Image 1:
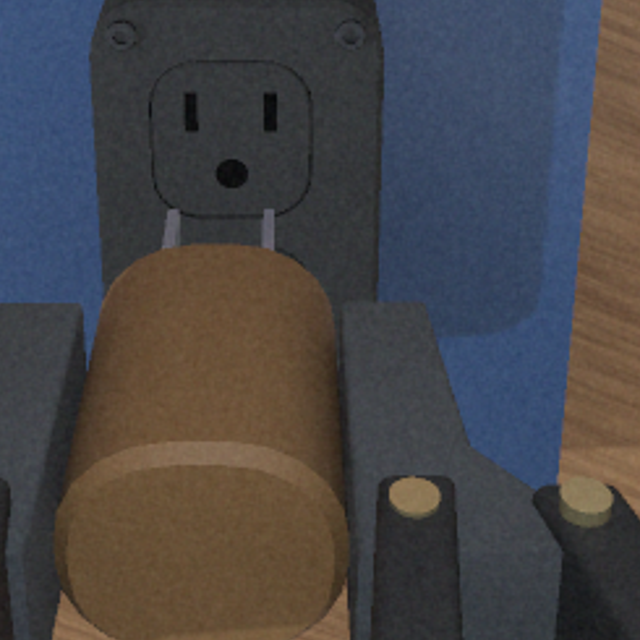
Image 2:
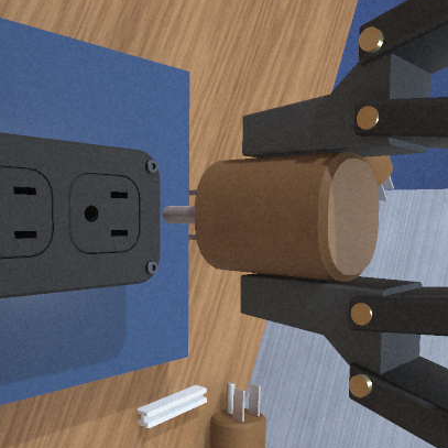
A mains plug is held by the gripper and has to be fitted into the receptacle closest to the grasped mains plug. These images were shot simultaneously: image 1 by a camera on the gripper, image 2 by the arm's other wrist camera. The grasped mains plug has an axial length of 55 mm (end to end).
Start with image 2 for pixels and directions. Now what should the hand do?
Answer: It's lined up and straight, so slide it straight in.

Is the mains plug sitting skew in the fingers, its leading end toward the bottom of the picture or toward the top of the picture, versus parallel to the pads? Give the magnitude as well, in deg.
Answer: 0 degrees
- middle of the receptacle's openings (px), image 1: (231, 141)
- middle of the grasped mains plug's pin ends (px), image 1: (222, 261)
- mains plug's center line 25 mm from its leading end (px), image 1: (214, 374)
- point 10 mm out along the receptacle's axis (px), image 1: (229, 171)
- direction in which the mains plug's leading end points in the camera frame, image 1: [0.00, -0.36, 0.93]
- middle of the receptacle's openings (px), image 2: (106, 213)
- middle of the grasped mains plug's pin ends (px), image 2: (182, 214)
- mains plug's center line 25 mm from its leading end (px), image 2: (250, 215)
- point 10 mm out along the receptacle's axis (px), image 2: (126, 214)
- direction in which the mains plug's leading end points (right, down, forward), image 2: [-0.77, -0.07, 0.64]
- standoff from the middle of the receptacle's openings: 3.56 cm
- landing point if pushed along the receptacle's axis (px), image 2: (106, 213)
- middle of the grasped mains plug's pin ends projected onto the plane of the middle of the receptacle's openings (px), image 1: (231, 141)

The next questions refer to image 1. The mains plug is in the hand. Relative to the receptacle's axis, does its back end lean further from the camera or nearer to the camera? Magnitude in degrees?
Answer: 0 degrees
